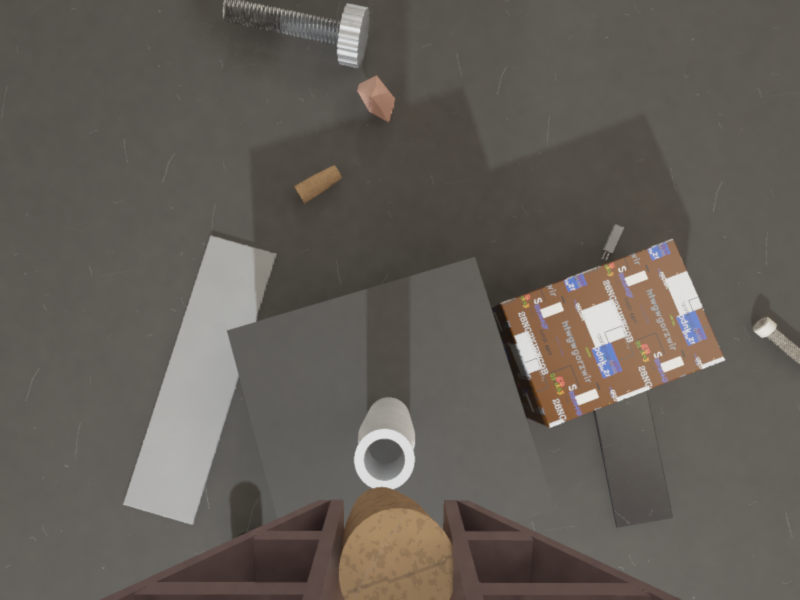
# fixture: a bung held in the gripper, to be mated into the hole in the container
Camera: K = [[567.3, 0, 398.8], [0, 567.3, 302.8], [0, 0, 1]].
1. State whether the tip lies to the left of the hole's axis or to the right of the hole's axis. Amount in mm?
0.9 mm right
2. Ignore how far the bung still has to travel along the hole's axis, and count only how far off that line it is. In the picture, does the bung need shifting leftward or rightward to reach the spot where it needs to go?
It needs shifting leftward.
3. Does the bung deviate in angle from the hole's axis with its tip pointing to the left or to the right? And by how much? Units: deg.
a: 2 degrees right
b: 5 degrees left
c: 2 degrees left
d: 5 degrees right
b
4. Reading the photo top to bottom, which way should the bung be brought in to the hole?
Toward the bottom
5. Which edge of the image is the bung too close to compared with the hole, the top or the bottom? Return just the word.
top
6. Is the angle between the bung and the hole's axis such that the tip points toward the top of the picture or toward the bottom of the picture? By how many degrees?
5 degrees down
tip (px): (380, 518)
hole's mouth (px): (384, 459)
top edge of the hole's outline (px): (384, 438)
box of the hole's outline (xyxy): [363, 438, 405, 480]
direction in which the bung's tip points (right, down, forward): [-0.10, 0.18, 0.98]
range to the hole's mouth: 18.6 cm
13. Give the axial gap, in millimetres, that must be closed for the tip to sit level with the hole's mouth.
Hard to tell when looking along the axis: roughly 77 to 97 mm. A side view would settle it.
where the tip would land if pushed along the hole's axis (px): (387, 443)
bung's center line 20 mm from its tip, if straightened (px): (377, 559)
